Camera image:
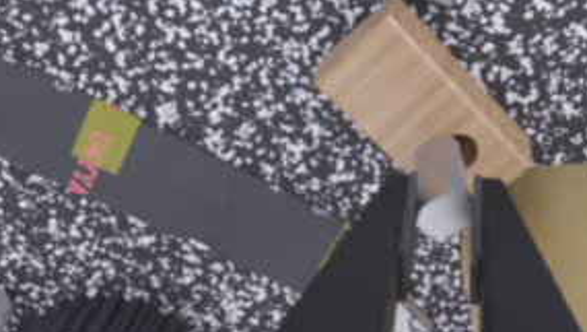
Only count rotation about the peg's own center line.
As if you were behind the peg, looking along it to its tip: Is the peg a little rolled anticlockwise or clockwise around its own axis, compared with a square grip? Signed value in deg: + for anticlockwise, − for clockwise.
31
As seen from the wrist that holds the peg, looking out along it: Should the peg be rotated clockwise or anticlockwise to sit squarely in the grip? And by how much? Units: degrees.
31° clockwise
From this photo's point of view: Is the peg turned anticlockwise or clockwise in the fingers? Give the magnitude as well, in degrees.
31° anticlockwise
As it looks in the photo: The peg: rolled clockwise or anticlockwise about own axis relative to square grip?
anticlockwise
